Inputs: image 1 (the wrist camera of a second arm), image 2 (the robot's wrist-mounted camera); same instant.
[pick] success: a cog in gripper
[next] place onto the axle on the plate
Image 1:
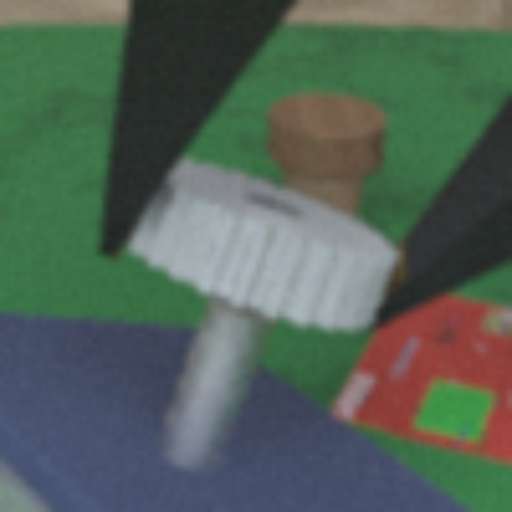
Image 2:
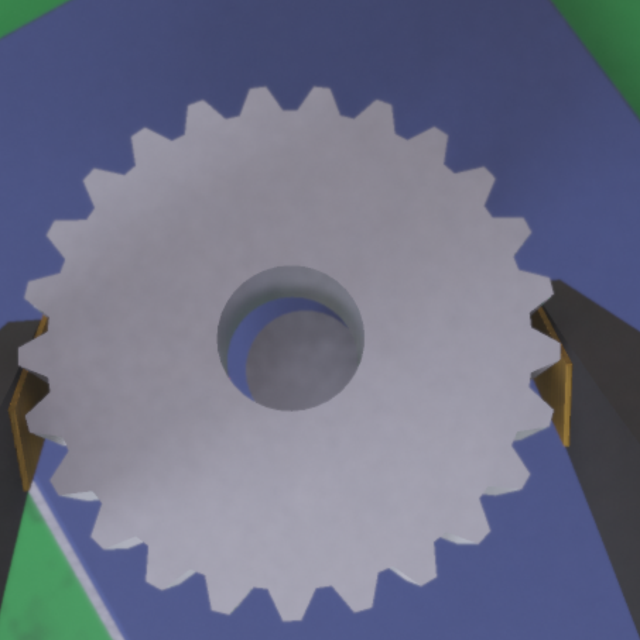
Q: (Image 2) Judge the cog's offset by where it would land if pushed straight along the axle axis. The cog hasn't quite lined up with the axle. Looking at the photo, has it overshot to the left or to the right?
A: It has overshot to the left.
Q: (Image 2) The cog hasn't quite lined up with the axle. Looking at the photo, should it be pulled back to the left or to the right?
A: It should be pulled back to the right.
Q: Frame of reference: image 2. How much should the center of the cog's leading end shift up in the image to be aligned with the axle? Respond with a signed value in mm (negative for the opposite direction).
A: 0
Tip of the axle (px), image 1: (242, 307)
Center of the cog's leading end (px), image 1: (247, 274)
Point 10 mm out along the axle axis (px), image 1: (259, 261)
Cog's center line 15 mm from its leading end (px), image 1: (273, 205)
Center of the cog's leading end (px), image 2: (292, 360)
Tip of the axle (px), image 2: (305, 368)
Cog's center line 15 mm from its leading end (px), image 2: (290, 337)
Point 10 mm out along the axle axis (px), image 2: (305, 355)
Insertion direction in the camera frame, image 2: [-0.03, 0.25, 0.97]
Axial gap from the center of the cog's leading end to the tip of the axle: 7 mm
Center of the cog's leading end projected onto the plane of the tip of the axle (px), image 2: (293, 369)
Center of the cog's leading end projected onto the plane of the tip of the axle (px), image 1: (236, 305)
